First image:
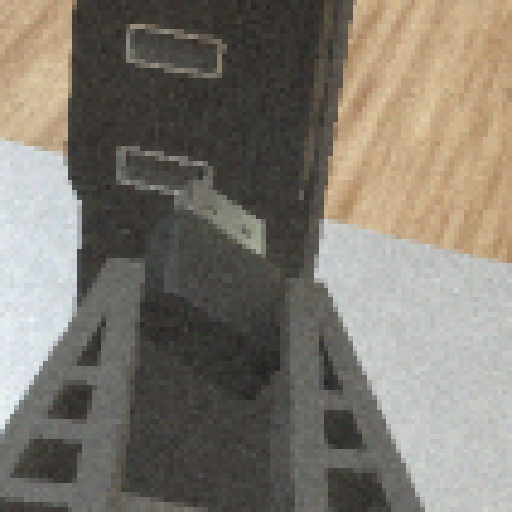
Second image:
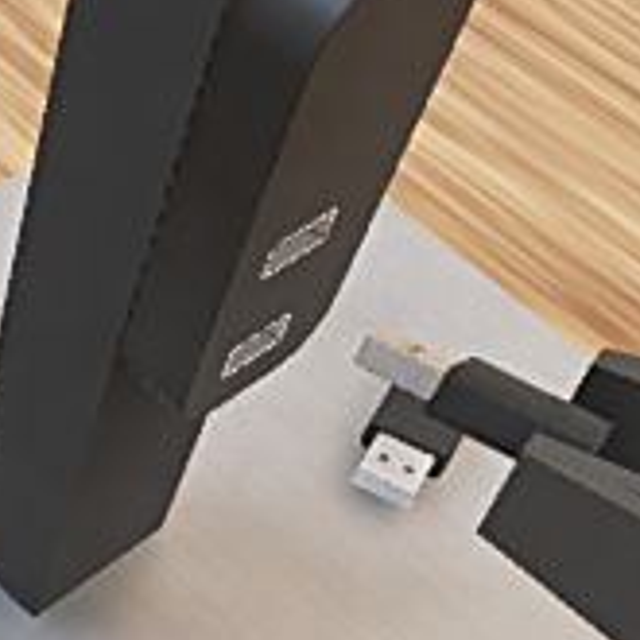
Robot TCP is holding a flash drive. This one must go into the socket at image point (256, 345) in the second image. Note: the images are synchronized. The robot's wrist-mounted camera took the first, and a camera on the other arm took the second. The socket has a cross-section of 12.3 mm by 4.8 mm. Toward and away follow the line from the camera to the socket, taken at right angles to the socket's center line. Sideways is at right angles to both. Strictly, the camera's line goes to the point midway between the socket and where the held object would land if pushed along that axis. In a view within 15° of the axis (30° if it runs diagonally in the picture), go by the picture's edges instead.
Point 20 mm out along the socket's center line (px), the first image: x=127, y=248
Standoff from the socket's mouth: 11.7 mm
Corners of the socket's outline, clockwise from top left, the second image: x=232, y=352, x=288, y=315, x=278, y=339, x=223, y=375
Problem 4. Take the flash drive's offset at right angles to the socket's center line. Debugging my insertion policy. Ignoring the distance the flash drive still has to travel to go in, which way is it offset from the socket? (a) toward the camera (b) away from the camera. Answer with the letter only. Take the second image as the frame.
b
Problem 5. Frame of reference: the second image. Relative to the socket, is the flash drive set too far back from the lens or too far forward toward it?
Too far back from the lens, 5.4 mm.
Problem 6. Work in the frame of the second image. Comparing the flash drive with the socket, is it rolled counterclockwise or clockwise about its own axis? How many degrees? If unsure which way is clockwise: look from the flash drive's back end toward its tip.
Clockwise, 30 degrees
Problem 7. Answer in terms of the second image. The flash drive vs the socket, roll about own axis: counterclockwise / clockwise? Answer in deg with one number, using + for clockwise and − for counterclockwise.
30
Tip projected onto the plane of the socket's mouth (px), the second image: x=309, y=299
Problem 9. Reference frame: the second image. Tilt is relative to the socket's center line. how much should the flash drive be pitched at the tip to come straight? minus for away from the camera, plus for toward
-5°
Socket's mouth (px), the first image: x=163, y=173
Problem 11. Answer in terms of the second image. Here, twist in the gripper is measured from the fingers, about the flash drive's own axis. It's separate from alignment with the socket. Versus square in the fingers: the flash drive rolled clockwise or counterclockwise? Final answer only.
Clockwise
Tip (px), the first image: x=219, y=211
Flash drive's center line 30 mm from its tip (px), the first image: x=210, y=333
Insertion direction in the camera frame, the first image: [0.19, -0.48, 0.86]
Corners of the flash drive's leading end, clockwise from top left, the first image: x=193, y=175, x=265, y=223, x=245, y=246, x=173, y=198
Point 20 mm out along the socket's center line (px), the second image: x=362, y=428
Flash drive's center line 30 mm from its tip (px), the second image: x=569, y=444
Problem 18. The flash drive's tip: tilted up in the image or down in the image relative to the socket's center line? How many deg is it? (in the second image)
Down, 10 degrees
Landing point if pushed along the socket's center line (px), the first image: x=237, y=168
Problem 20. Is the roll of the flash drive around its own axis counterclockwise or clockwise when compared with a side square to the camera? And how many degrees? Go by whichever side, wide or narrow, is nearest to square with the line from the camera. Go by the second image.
Counterclockwise, 10 degrees
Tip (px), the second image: x=371, y=345
